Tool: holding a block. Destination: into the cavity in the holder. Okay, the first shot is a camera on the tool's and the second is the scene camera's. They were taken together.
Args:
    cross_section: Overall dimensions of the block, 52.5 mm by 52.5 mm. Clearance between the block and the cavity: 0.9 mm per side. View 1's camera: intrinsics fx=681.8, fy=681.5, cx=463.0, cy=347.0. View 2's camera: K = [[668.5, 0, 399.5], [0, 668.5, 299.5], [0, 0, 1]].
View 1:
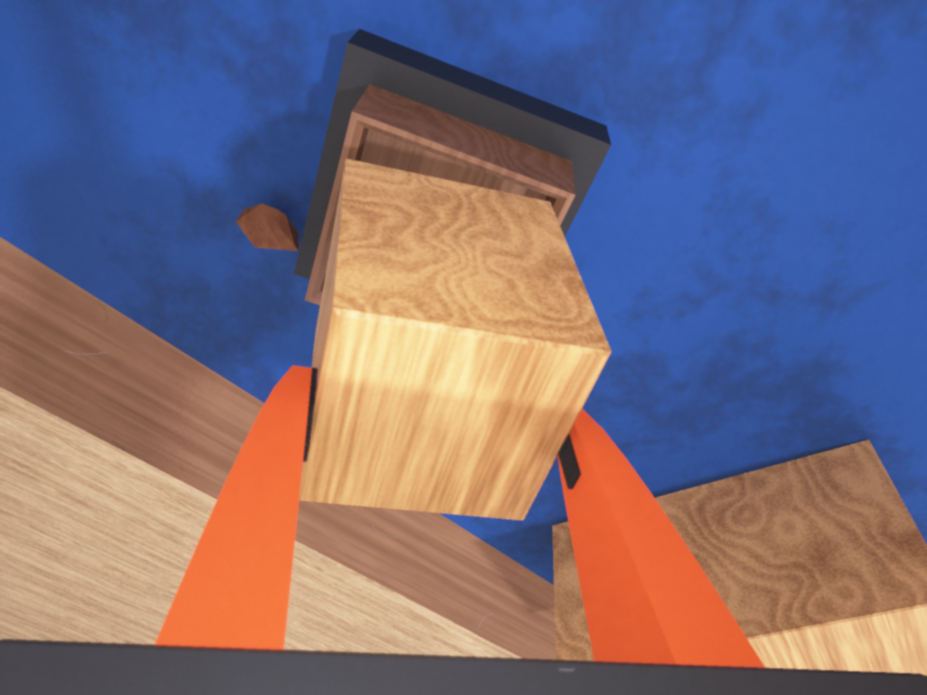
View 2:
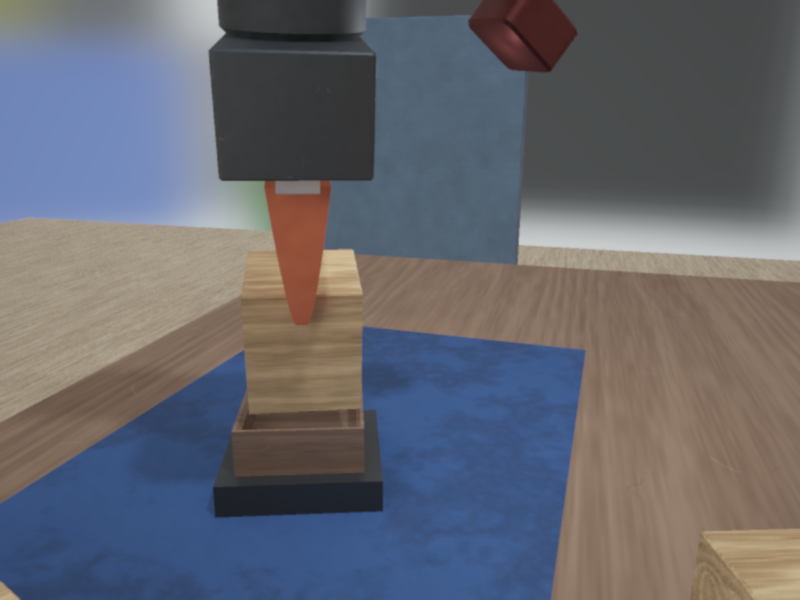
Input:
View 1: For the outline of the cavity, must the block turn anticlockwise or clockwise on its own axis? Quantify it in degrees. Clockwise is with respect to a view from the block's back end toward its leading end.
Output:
4° clockwise
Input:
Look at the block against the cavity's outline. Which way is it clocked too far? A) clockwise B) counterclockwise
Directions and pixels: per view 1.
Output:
B
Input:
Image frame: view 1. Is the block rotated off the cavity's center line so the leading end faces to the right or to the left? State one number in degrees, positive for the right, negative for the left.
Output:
-11
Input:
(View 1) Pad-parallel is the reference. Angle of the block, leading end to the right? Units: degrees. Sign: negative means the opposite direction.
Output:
0
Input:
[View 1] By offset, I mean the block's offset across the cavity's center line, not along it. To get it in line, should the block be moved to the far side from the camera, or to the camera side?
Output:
To the far side from the camera, 1.5 mm.
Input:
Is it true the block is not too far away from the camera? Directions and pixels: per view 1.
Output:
Yes
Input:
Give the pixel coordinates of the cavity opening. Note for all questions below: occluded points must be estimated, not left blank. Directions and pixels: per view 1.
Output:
[430, 251]
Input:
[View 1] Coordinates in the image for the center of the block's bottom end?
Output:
[426, 266]
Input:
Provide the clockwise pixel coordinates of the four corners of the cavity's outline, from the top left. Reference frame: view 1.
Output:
[362, 129], [557, 202], [485, 350], [318, 294]
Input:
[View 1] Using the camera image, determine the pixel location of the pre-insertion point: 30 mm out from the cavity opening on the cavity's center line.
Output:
[415, 309]
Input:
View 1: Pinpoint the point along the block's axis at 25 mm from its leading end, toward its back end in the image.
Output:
[432, 322]
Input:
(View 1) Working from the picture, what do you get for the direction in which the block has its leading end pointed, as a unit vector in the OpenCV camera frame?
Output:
[-0.10, -0.64, 0.77]
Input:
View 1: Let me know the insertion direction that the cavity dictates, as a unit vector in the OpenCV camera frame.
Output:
[0.08, -0.60, 0.79]
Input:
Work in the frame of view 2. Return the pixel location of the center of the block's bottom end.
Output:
[304, 382]
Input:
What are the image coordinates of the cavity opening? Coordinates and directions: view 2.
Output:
[302, 402]
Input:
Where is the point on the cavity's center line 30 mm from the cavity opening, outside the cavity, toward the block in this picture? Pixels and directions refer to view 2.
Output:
[300, 347]
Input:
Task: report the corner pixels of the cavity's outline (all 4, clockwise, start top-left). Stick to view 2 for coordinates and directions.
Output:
[255, 383], [354, 380], [356, 425], [240, 428]
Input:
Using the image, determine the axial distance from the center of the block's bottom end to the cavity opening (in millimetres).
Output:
11.1
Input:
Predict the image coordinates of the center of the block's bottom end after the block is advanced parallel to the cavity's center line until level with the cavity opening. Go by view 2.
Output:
[305, 402]
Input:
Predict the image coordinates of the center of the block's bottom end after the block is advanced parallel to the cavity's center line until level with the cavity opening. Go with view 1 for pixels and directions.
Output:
[431, 246]
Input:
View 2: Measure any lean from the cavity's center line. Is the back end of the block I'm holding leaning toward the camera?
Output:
Yes.
